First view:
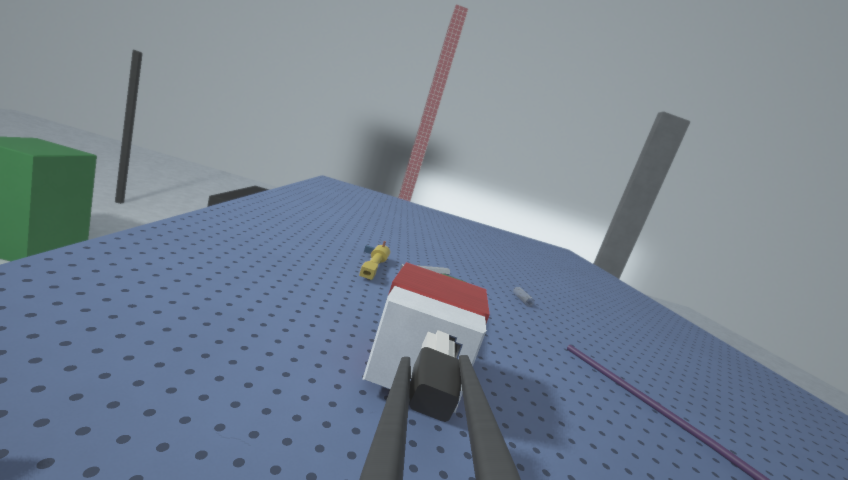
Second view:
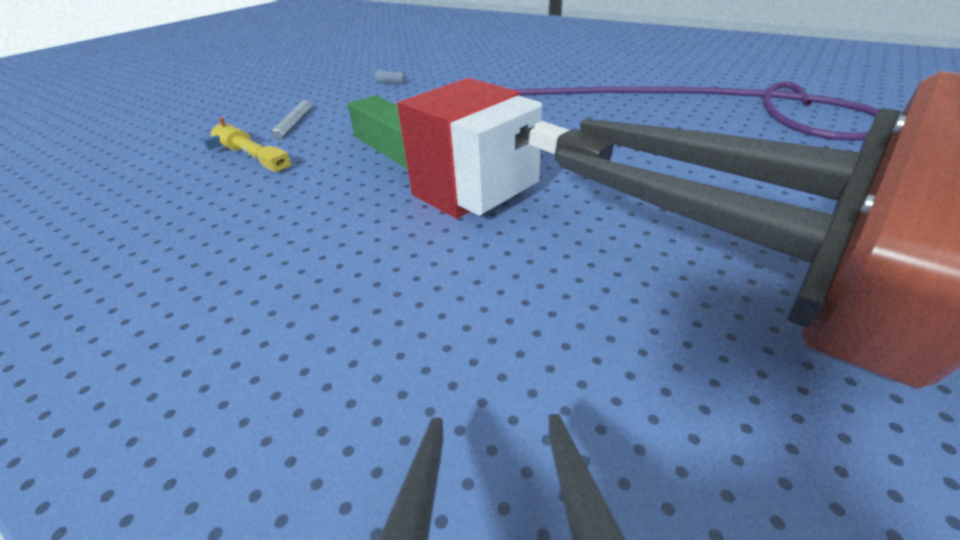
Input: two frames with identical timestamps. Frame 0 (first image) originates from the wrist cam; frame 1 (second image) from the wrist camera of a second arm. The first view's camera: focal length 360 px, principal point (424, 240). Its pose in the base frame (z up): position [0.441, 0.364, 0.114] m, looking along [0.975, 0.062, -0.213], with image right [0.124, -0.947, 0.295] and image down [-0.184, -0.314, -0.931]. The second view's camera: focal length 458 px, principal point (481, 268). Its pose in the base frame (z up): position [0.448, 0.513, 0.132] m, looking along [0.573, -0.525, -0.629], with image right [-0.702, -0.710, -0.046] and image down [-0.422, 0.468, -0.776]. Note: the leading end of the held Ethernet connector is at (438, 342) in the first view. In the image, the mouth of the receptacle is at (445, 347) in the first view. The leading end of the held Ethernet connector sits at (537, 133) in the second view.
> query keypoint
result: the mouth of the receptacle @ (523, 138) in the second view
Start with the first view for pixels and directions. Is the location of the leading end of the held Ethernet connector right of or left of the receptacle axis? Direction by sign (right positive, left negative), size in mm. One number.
-3.5
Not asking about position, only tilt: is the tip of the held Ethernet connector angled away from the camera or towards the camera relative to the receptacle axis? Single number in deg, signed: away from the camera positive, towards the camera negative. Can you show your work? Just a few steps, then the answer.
If it were straight, the held Ethernet connector would be seen about 27° from end-on
It's seen about 31° from end-on
Its back end leans 31 - 27 = 4° away from the camera, so its tip points towards the camera
Answer: -4
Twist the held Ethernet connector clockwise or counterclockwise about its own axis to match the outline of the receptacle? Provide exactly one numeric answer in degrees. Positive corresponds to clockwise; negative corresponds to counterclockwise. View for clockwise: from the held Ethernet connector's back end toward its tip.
-5
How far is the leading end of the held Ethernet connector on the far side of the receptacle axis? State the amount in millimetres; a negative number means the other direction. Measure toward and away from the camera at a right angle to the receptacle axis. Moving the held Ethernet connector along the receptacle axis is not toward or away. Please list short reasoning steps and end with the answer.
The first view: tip at (438, 342), receptacle at (445, 347)
The second view: tip at (537, 133), receptacle at (523, 138)
Let g be the gap along the axis, d the offset away from the first view's camera, and s the offset to the right in the first view
s ≈ -3.5 mm
In the first view it looks -1.2 mm out along the axis: 0.46 g + 0.89 d + 0.02 s = -1.2
In the second view it looks 5.2 mm out along the axis: 0.8 g + 0.38 d + 0.47 s = 5.2
Solving: g = 12.1 mm, d = -7.5 mm
Answer: -7.5
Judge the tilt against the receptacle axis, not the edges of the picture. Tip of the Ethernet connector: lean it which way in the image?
Right
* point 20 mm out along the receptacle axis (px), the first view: (442, 371)
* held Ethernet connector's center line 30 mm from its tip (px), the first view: (434, 391)
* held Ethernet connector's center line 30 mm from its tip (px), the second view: (593, 154)
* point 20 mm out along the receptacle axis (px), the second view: (555, 149)
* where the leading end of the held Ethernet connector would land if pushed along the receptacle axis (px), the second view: (517, 127)
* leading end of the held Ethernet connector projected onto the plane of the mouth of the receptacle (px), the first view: (440, 330)
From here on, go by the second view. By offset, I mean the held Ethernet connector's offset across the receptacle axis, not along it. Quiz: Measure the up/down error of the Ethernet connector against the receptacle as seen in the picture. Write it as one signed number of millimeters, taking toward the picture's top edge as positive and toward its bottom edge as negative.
+3.8 mm
